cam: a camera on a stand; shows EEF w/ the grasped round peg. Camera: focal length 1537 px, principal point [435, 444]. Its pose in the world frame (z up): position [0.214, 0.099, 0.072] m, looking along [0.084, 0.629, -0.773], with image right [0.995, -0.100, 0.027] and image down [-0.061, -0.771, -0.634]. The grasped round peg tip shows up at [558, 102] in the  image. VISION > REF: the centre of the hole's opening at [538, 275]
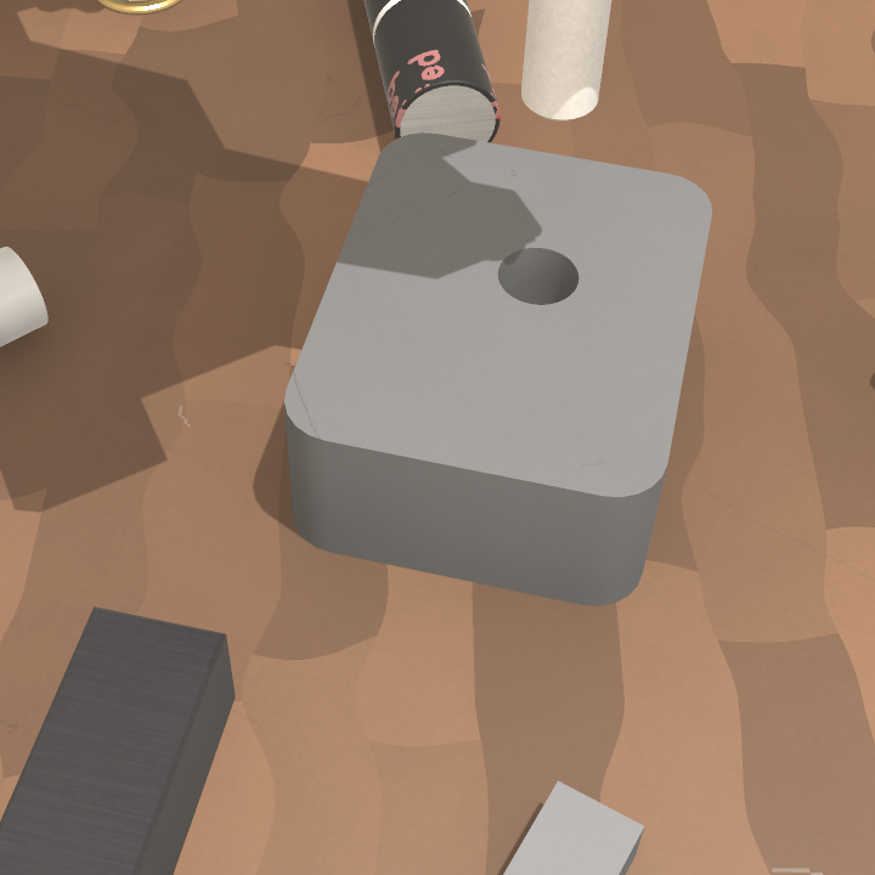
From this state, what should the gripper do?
It's lined up and straight, so slide it straight in.
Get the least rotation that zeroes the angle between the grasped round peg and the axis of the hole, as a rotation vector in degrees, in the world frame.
[0, 0, 0]
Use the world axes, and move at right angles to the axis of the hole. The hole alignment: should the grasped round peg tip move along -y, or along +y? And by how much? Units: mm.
0 mm
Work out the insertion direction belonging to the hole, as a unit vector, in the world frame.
[0.00, 0.00, -1.00]
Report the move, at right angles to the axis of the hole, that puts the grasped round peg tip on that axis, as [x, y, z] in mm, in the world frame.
[-0.2, -0.1, 0.0]
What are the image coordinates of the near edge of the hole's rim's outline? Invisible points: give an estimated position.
[535, 304]
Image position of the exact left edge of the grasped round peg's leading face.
[529, 99]
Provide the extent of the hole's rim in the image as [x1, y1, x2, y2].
[498, 247, 578, 304]
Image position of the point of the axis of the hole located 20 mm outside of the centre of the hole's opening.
[550, 166]
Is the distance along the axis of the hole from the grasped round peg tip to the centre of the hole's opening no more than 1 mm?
No
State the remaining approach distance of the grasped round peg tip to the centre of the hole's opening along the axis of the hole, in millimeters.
30 mm
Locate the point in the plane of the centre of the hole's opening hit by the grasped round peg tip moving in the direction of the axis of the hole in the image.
[539, 275]
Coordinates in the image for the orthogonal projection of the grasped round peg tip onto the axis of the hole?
[557, 103]
